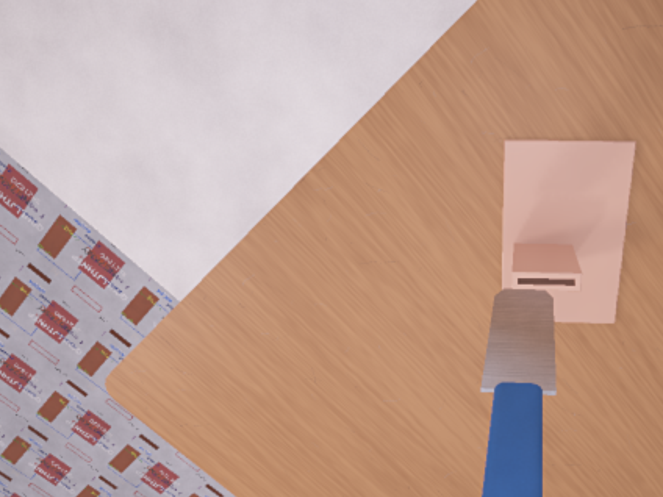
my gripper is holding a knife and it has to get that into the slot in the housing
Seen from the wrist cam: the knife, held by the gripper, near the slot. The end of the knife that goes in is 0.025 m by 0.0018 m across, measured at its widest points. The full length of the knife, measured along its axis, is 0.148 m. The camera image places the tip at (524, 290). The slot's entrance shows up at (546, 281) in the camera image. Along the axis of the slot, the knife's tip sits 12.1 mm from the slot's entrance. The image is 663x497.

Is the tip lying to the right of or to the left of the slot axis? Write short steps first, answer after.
Tip at (524, 290), slot at (546, 281)
Gap along the axis ≈ 12.1 mm
Pushed straight in, it lands at (524, 281)
Its miss has a component of 22.3 px left
Scale that way ≈ 2.19 px/mm
Offset = 22.3 / 2.19 = 10.2 mm
Answer: Left

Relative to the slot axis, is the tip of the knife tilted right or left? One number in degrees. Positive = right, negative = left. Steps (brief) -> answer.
Tip at (524, 290)
50 mm back along its center line: (520, 355)
If it were straight, that would be at (524, 334)
The difference has a component of 5.8 px left
At about 2.78 px/mm, that's 5.8 / 2.78 = 2.1 mm
Its rear end leans asin(2.1 / 50) = 2° that way, so its tip points right
Answer: 2

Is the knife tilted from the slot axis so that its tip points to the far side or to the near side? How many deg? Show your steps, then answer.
If it were straight, the knife would be seen about 18° from end-on
It's seen about 28° from end-on
Its rear end leans 28 - 18 = 10° to the far side, so its tip points to the near side
Answer: 10° to the near side
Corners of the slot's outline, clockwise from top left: (517, 277), (575, 279), (575, 285), (517, 284)
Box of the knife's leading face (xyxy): [503, 288, 544, 291]
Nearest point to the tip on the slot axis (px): (547, 290)
